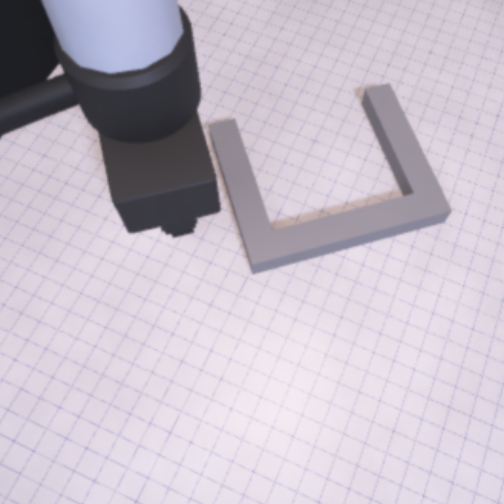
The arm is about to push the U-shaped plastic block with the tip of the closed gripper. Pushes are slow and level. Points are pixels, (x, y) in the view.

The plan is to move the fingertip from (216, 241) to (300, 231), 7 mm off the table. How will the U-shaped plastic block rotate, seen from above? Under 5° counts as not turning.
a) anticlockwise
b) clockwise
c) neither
a
